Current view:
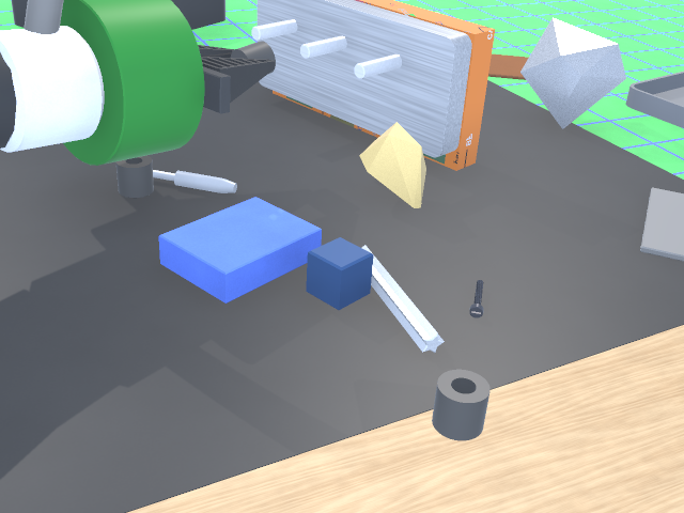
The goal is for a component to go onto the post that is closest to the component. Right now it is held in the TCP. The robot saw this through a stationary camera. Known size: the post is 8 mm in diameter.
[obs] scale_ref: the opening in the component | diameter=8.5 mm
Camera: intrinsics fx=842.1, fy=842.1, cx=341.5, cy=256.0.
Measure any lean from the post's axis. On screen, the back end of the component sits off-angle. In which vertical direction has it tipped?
Down
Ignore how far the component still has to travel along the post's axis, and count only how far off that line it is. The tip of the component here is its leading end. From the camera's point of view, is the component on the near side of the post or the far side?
The far side.
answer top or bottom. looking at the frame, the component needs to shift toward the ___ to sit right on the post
bottom
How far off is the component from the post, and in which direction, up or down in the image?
2 mm up
